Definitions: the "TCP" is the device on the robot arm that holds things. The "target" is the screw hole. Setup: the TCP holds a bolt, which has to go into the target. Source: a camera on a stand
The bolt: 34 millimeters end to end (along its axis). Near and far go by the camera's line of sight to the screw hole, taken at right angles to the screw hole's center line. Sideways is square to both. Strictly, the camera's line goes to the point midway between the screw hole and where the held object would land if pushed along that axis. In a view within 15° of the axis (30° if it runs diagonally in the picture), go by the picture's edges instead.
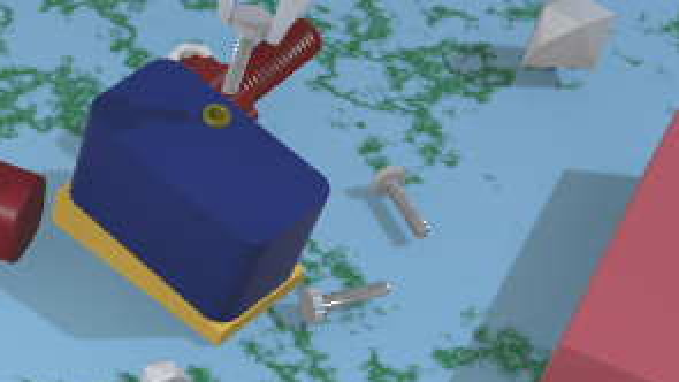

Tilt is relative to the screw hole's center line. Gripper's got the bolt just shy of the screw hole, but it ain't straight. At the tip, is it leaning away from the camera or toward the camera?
Toward
